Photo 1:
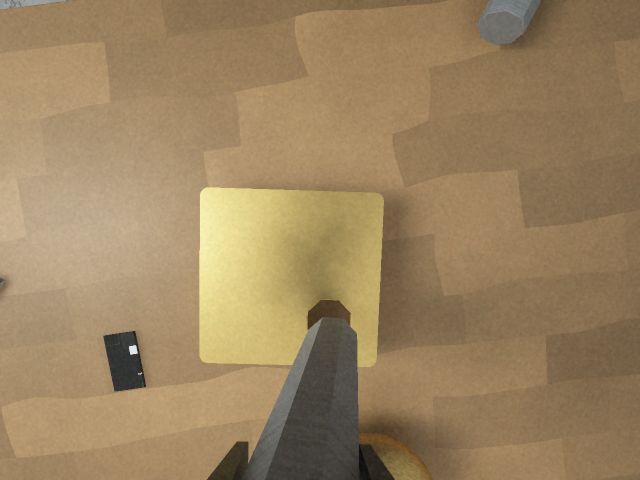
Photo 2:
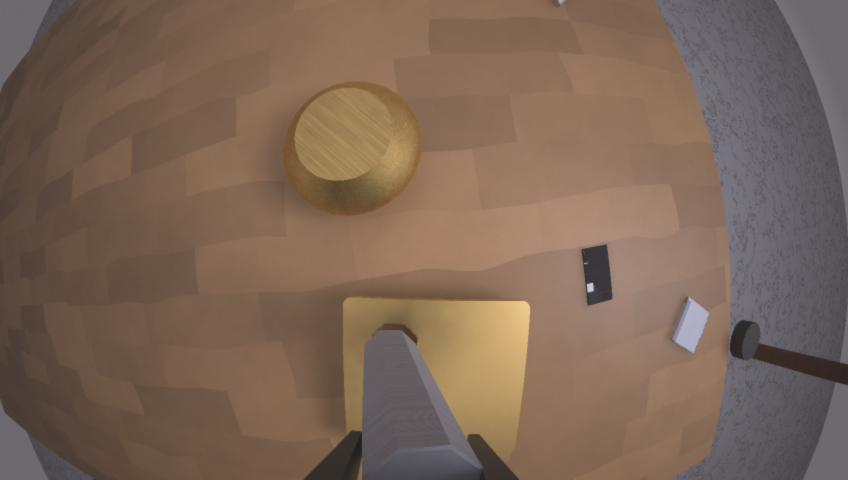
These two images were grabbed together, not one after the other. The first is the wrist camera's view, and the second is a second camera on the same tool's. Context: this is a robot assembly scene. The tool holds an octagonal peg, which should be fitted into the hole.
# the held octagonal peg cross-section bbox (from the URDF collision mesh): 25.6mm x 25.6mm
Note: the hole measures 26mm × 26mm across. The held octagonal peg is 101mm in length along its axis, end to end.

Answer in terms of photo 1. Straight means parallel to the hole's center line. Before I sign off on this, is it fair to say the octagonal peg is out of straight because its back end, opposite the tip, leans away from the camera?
No
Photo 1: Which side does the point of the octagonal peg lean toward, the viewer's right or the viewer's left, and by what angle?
The viewer's right, 9°
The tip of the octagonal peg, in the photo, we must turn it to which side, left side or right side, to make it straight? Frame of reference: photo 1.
left
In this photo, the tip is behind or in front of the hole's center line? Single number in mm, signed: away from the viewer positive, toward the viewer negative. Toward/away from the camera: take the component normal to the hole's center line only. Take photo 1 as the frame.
2.6
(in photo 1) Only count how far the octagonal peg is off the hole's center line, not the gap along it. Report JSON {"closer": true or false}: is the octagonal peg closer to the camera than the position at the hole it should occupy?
{"closer": false}
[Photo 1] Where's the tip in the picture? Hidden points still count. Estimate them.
[332, 341]
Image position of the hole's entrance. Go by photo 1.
[329, 321]
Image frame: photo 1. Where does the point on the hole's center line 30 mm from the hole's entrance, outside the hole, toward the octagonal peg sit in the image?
[333, 342]
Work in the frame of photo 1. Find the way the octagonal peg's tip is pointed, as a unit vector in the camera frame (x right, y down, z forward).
[0.15, -0.06, 0.99]
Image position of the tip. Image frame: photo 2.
[390, 353]
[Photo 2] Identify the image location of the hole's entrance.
[394, 346]
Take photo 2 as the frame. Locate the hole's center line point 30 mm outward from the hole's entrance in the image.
[389, 363]
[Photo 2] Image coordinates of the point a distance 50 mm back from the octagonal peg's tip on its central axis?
[399, 396]
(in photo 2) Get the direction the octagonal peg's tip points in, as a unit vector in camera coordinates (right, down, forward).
[-0.17, 0.03, 0.99]
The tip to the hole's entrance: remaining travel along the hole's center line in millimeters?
22.3 mm
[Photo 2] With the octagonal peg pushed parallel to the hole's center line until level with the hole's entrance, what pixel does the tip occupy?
[393, 342]
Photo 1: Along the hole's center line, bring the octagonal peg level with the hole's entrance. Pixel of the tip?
[329, 326]
